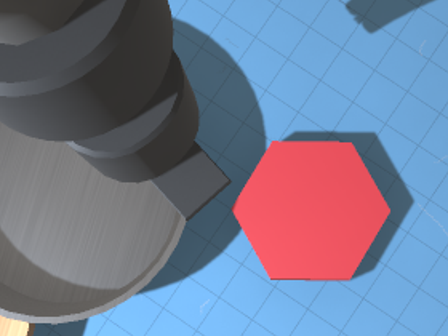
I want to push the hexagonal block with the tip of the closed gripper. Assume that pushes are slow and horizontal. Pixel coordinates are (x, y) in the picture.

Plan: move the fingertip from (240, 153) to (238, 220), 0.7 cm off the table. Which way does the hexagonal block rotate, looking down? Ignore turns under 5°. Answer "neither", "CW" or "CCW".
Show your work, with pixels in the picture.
In the picture, it goes mostly down.
The center of mass is at (310, 211).
The push's line passes left of the center of mass.
Pushing down, left of the center of mass, turns it counterclockwise.
Answer: CCW
